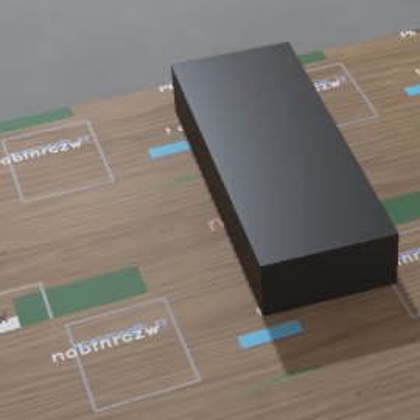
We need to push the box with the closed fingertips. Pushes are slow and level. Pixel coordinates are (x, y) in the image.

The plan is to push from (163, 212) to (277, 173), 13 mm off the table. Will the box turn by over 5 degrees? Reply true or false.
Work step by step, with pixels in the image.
In the image, it goes mostly right.
The center of mass is at (277, 167). Projected to the push's height, it's at (277, 172).
The push's line passes through the center of mass.
Pushing right, through the center of mass, slides it with almost no turn.
Answer: false
